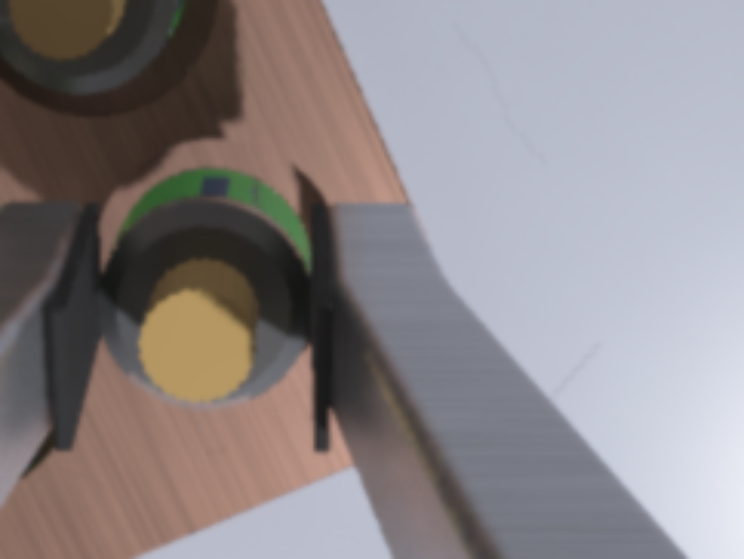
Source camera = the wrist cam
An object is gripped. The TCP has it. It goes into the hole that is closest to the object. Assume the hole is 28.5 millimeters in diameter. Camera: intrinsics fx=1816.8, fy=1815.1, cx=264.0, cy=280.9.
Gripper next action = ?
Move the object 3.9 mm toward the bottom of the picture. Then slide it straight in.

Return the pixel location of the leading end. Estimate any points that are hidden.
[213, 258]

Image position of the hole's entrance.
[218, 263]

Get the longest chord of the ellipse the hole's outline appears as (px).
251 px

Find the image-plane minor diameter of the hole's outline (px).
243 px

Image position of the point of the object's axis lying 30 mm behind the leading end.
[200, 332]

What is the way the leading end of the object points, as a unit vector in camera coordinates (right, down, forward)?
[0.01, -0.23, 0.97]

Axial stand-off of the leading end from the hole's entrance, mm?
Can't tell exactly from nearly end-on: probably 0 to 21 mm. A side view would help.

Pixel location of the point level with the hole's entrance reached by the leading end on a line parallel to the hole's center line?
[218, 229]

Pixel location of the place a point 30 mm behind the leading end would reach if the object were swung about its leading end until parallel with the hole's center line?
[200, 332]
